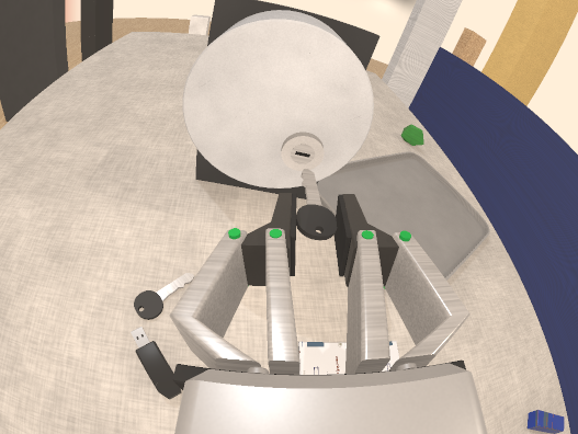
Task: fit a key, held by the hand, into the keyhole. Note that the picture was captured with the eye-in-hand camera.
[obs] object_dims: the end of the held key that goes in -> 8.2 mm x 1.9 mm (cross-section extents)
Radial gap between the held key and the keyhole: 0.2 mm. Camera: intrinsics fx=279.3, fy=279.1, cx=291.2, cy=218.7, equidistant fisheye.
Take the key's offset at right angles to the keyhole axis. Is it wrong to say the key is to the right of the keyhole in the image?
No
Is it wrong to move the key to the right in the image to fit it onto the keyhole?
Yes
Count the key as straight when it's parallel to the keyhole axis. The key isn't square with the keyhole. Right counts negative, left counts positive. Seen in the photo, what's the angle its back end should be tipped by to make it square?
5.1°
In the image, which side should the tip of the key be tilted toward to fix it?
Right
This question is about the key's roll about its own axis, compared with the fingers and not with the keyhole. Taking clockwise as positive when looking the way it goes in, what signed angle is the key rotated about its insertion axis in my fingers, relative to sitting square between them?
11.8°
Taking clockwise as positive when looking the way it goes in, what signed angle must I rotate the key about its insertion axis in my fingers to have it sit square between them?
-11.8°
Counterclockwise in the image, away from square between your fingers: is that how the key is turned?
No
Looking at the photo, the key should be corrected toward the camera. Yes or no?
Yes
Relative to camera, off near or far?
Far
